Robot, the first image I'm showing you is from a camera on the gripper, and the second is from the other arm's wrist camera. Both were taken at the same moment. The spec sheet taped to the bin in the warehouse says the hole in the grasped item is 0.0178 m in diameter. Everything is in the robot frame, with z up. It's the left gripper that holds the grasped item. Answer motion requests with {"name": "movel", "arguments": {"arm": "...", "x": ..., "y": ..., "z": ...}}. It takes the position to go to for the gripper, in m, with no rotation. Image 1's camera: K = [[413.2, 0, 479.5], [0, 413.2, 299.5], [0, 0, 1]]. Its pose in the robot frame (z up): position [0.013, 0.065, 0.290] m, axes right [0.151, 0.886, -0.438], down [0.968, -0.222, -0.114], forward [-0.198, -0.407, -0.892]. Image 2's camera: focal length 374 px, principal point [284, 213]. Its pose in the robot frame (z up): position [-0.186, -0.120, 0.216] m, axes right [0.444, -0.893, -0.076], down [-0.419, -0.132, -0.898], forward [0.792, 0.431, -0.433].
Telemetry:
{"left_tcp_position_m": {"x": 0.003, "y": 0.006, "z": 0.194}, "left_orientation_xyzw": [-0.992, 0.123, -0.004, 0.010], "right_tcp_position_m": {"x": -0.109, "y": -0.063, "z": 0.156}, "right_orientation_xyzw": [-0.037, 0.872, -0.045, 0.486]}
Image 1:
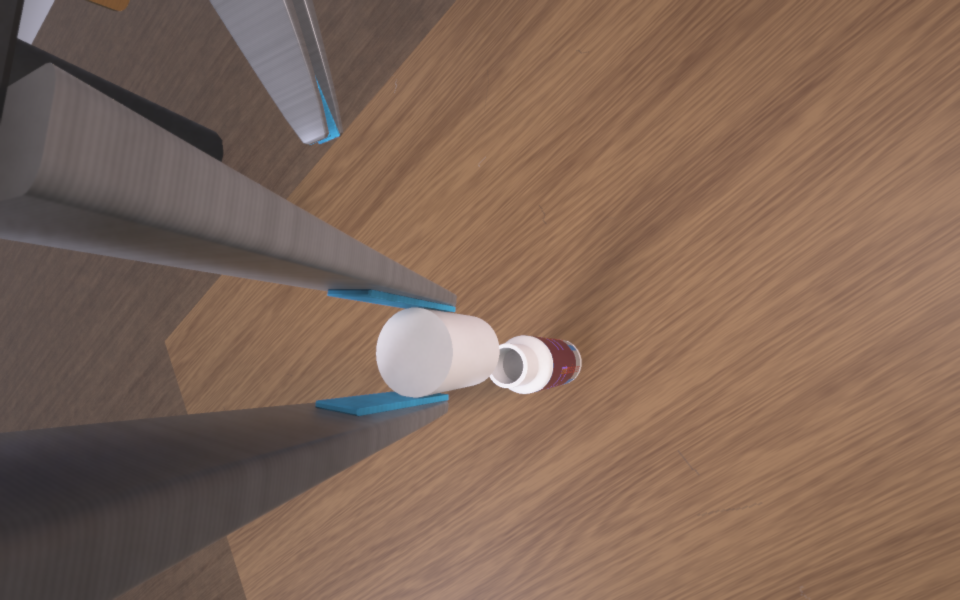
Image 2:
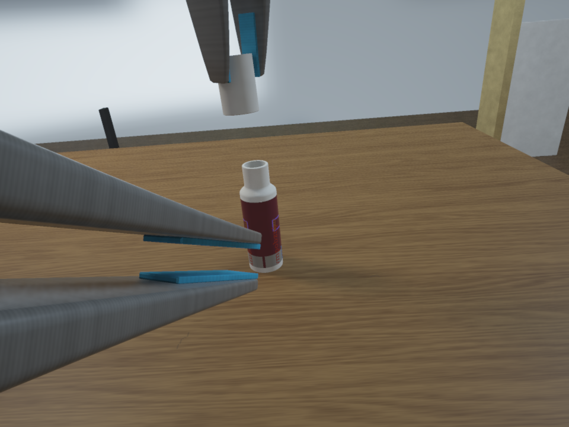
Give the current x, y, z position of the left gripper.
{"x": 0.003, "y": 0.006, "z": 0.194}
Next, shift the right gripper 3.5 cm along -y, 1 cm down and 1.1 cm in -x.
{"name": "movel", "arguments": {"arm": "right", "x": -0.120, "y": -0.098, "z": 0.146}}
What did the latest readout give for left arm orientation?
[-0.992, 0.123, -0.004, 0.010]
